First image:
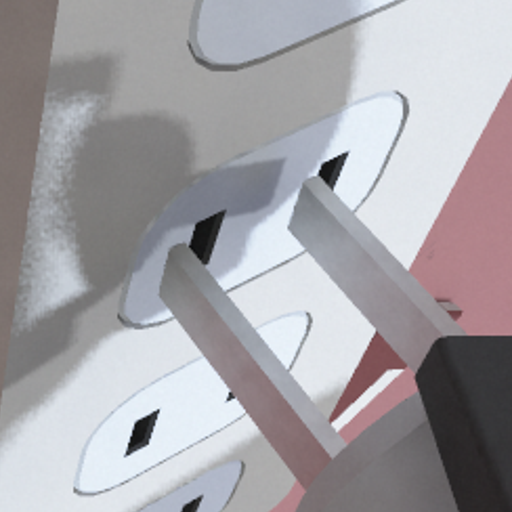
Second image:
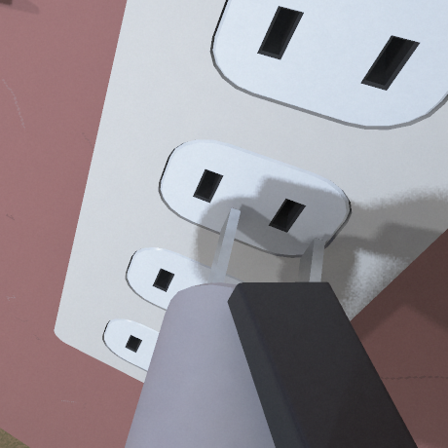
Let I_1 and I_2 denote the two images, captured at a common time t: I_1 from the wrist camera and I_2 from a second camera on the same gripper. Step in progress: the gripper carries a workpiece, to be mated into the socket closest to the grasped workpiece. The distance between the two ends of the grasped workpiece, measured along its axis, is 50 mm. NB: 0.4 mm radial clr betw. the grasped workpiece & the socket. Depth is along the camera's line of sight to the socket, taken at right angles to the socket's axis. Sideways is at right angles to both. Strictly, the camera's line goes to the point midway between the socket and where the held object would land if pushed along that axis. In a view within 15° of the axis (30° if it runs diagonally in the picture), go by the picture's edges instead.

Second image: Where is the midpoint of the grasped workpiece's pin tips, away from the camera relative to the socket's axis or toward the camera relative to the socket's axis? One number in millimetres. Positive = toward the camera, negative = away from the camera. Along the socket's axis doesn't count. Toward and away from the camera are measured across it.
-4.4
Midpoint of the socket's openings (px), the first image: (264, 214)
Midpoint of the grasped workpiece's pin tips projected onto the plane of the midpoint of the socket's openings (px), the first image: (220, 214)
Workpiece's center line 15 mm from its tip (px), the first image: (373, 396)

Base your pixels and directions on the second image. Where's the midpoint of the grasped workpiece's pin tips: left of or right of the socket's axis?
Right

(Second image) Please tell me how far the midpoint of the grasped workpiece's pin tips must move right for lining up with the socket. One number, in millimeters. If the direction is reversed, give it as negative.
-4.5

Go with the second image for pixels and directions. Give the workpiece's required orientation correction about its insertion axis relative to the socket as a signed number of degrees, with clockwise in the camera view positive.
2.1°

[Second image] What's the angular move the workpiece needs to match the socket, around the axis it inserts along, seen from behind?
2.1 degrees clockwise
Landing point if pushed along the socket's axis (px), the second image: (272, 224)
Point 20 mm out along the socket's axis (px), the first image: (449, 425)

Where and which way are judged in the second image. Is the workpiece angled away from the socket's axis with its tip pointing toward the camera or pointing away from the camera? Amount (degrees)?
0.0°

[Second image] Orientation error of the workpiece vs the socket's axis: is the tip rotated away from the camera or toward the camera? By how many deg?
0.0°
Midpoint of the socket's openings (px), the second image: (246, 200)
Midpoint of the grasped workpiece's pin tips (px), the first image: (235, 231)
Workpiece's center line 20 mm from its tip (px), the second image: (251, 339)
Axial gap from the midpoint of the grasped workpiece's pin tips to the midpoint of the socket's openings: 1.8 mm
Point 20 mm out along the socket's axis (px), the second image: (222, 302)
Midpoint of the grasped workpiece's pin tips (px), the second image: (270, 233)

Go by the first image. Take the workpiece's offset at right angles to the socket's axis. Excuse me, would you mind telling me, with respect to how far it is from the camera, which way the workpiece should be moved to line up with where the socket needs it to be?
Farther from the camera

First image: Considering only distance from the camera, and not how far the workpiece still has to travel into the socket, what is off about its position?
It is too close to the camera
